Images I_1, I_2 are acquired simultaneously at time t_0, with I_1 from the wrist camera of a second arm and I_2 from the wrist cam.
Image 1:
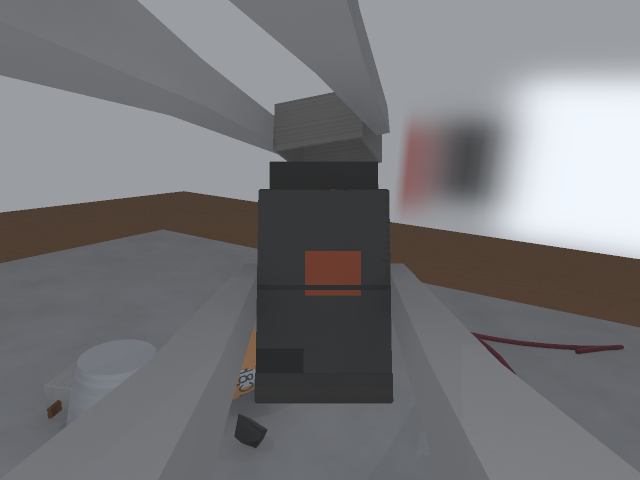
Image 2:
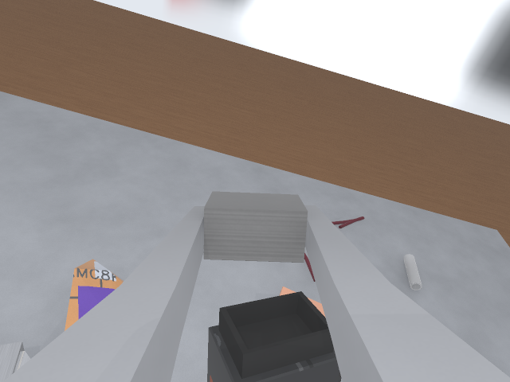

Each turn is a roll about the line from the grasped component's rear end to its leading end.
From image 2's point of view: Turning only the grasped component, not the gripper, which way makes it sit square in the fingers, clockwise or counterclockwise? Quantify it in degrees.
0 degrees
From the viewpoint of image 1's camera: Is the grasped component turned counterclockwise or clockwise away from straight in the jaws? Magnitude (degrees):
0 degrees
